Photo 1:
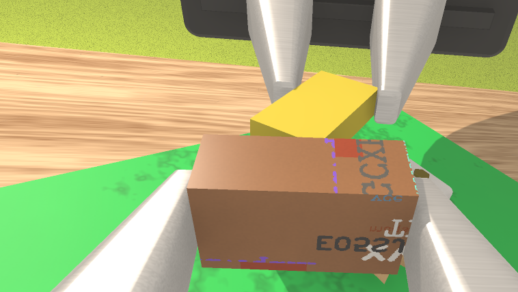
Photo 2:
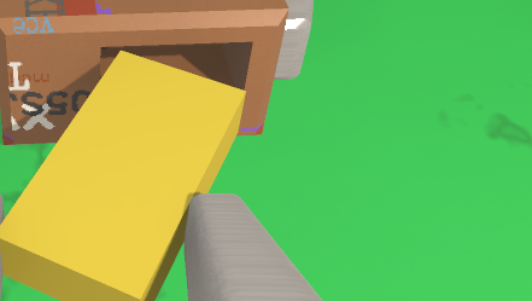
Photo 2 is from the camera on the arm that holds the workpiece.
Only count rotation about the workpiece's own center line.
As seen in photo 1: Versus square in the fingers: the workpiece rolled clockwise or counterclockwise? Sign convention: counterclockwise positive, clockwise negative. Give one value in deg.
-1.2
